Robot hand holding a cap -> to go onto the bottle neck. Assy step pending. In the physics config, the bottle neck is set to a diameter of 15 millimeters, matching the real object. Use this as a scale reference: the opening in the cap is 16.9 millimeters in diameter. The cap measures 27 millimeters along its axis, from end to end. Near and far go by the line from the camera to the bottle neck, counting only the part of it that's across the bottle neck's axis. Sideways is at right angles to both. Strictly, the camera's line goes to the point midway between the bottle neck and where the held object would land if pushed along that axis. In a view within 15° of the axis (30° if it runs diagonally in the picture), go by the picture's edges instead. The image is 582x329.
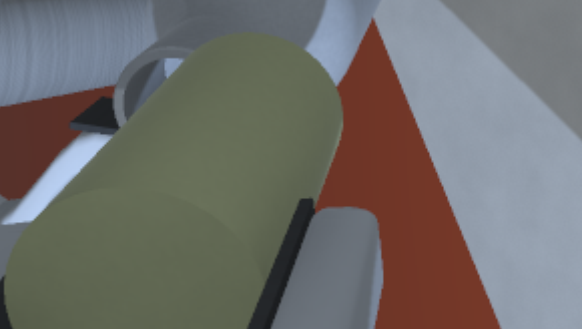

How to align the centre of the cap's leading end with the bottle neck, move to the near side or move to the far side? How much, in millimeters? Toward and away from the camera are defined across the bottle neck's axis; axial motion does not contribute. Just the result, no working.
far side, 7.5 mm
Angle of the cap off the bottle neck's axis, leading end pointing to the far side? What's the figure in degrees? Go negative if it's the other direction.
-3
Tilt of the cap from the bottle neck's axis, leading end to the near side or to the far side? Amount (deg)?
near side, 3 degrees
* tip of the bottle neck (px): [173, 106]
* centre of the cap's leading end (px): [255, 113]
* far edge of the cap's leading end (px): [205, 172]
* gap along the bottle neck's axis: 2.7 mm
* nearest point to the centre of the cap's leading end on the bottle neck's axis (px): [162, 117]
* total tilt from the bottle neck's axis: 4 degrees
